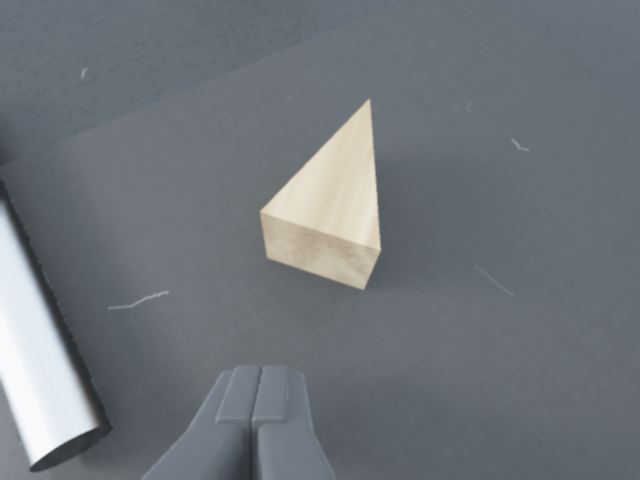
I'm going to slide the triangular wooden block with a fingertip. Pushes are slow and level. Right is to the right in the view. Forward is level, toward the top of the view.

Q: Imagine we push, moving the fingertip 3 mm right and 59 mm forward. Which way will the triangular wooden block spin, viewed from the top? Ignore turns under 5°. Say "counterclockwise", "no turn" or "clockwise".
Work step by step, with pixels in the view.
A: The push goes from (262, 406) to (282, 221).
In the view, it goes mostly up.
The center of mass is at (333, 209).
The push's line passes left of the center of mass.
Pushing up, left of the center of mass, turns it clockwise.
Answer: clockwise
